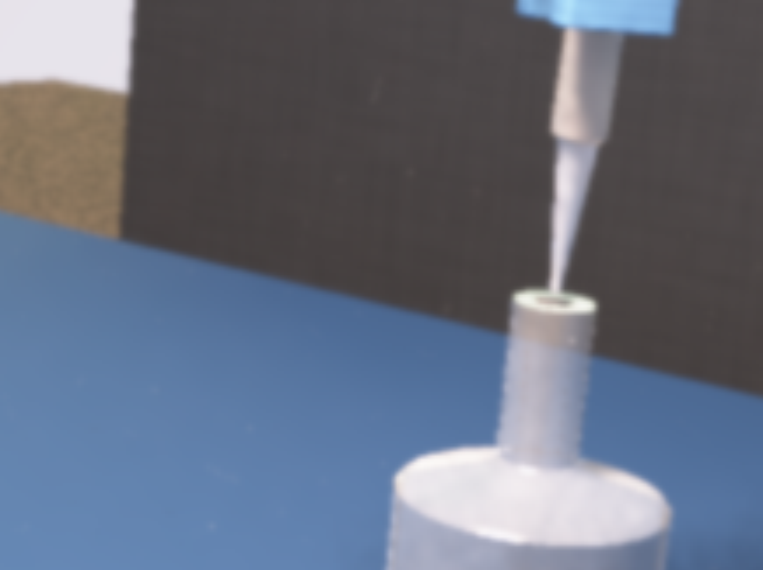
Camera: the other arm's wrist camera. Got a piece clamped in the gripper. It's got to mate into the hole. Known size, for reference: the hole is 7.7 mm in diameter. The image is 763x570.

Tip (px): (555, 291)
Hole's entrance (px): (554, 301)
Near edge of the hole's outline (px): (554, 306)
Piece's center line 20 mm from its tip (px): (571, 183)
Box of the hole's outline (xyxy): [533, 296, 576, 307]
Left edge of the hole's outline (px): (533, 299)
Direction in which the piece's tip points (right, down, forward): [-0.11, 0.94, 0.33]
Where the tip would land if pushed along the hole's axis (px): (554, 301)
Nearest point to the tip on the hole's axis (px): (555, 291)
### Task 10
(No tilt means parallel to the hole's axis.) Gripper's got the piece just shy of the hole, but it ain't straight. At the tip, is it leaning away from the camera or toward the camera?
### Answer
Away
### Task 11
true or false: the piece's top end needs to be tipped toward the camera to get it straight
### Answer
false
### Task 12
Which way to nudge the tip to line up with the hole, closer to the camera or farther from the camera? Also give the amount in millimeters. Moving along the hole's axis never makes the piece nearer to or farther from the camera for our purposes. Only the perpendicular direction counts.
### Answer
Can't tell exactly from this view: somewhere between 8.0 mm closer and 4.0 mm farther. I'd look again from closer, or from another side.
